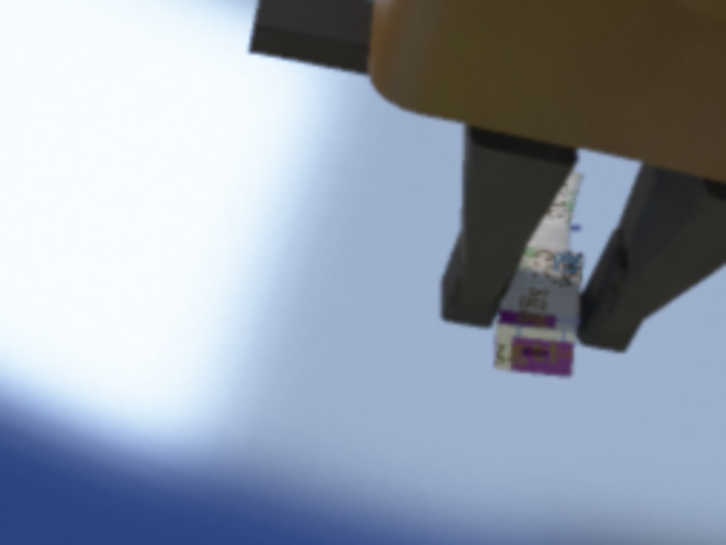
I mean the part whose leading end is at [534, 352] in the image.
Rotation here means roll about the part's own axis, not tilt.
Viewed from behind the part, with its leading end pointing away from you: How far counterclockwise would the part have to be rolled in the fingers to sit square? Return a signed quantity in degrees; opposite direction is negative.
15
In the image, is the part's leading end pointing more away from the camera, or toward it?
Toward
